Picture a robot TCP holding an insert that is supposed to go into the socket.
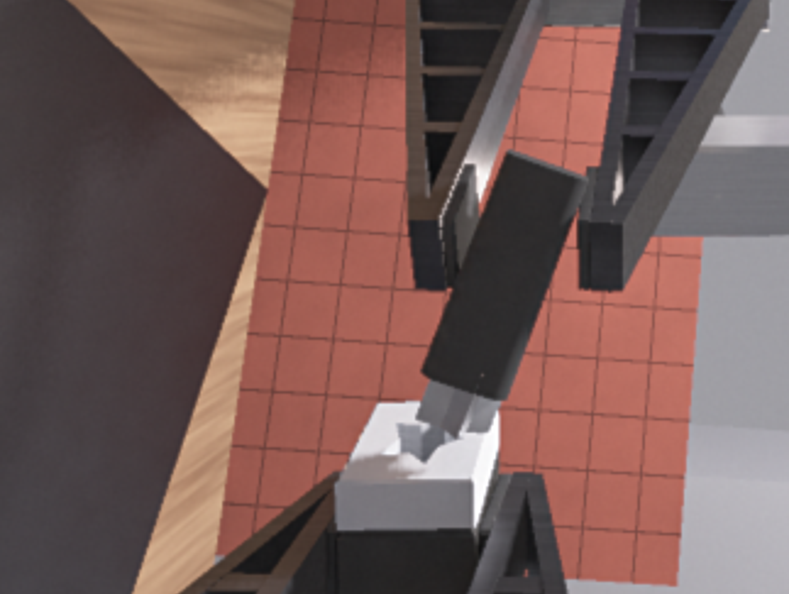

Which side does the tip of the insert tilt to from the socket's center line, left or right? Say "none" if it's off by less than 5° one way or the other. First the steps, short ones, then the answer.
Tip at (450, 422)
30 mm back along its center line: (529, 212)
If it were straight, that would be at (445, 216)
The difference has a component of 87.3 px right
At about 7.42 px/mm, that's 87.3 / 7.42 = 11.8 mm
Its tail end leans asin(11.8 / 30) = 23° that way, so its tip points left
Final answer: Left
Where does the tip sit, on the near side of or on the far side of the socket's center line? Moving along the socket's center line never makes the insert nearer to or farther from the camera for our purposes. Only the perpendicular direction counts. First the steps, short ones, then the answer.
Tip at (450, 422), socket at (422, 438)
Gap along the axis ≈ 5.1 mm
Pushed straight in, it lands at (450, 455)
Its miss has a component of 22.2 px to the near side
Scale that way ≈ 4.48 px/mm
Offset = 22.2 / 4.48 = 5.0 mm
Final answer: Near side
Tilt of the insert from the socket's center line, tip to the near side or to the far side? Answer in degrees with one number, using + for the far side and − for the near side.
-12
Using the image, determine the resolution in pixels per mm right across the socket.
7.4
